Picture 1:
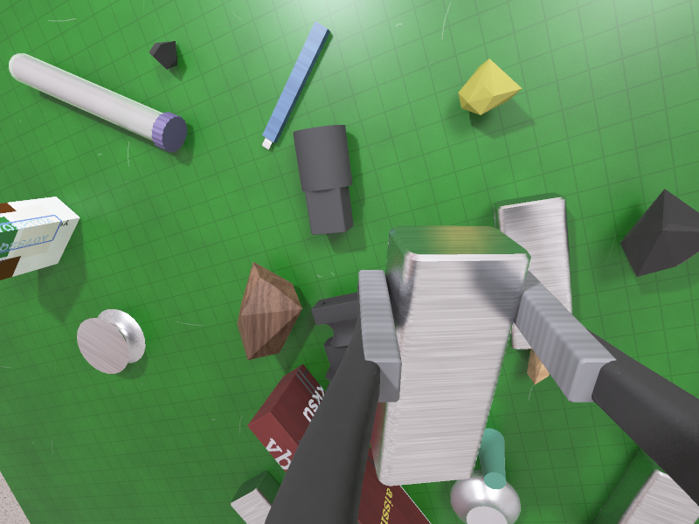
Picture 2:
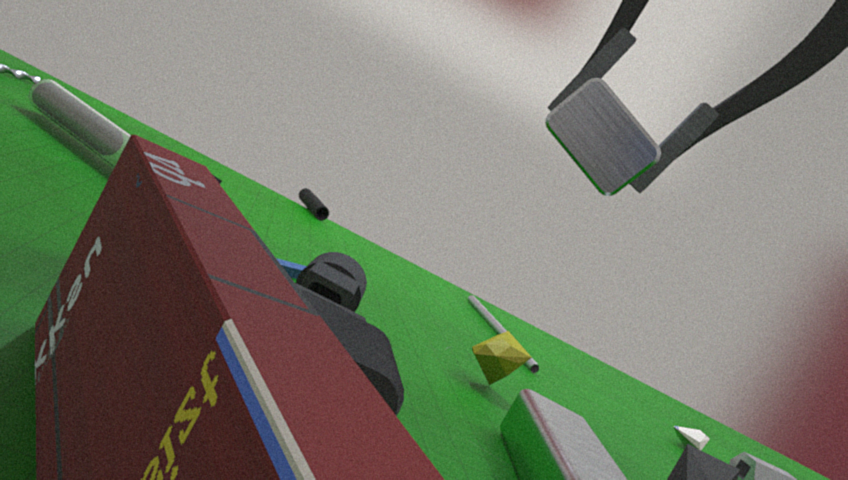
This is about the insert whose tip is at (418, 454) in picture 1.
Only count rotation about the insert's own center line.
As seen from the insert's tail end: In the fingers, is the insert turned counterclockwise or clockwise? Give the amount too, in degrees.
counterclockwise, 7°
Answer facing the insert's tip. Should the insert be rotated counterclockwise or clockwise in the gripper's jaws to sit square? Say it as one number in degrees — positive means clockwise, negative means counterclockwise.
-7
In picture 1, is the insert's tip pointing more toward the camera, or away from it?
away
